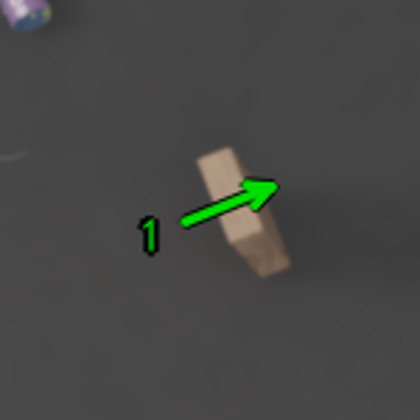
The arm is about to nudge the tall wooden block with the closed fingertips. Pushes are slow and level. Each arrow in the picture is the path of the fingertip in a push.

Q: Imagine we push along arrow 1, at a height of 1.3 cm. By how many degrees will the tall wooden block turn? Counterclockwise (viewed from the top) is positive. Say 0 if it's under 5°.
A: -63
